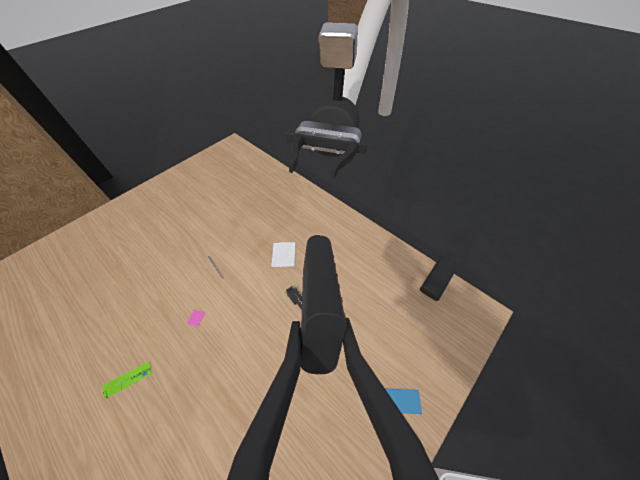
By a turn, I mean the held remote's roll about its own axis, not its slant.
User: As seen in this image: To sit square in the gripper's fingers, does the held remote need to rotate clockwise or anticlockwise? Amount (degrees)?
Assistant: anticlockwise, 11 degrees

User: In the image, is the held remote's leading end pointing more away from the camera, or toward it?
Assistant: away

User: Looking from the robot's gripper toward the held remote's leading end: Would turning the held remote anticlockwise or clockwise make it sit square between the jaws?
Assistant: anticlockwise

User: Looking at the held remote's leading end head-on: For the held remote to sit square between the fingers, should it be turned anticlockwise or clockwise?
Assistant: clockwise

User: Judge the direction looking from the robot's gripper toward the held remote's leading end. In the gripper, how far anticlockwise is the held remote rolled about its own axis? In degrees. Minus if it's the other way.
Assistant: -11
